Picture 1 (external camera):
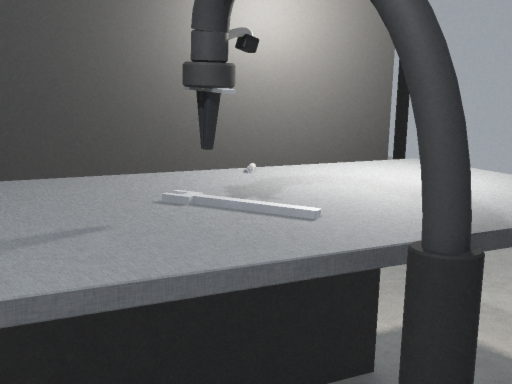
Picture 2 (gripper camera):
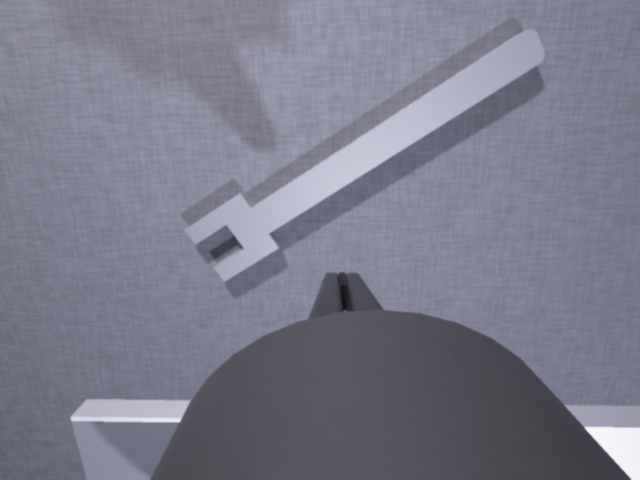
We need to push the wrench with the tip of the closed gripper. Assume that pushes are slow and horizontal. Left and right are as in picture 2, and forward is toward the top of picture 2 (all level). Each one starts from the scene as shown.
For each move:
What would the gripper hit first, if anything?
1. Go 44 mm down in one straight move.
Nothing
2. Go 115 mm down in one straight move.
The table
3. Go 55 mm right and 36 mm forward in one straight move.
Nothing
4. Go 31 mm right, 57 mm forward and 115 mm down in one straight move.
The wrench
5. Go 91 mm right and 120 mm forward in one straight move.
Nothing
